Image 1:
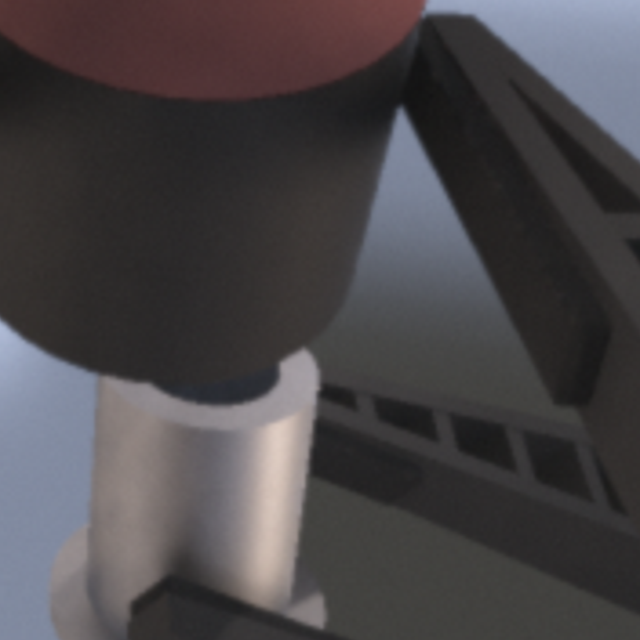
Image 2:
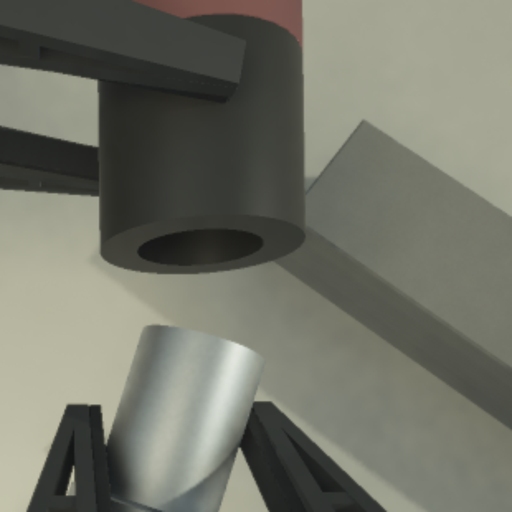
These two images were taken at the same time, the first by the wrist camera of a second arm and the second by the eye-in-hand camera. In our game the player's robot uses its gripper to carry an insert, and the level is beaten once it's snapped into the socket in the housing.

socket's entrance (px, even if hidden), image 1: [153, 225]
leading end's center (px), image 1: [207, 363]
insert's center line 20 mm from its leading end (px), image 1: [190, 541]
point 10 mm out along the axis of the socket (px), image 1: [144, 304]
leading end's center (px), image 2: [202, 346]
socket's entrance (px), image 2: [199, 248]
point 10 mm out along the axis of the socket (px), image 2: [200, 309]
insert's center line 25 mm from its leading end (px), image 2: [154, 500]
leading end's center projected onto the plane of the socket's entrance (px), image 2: [201, 237]
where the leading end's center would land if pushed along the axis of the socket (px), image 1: [229, 234]

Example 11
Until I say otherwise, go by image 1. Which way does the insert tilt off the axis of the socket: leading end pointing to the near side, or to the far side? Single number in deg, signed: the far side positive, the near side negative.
17.9

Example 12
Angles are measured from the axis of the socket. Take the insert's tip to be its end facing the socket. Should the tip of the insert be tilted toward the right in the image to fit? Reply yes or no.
yes
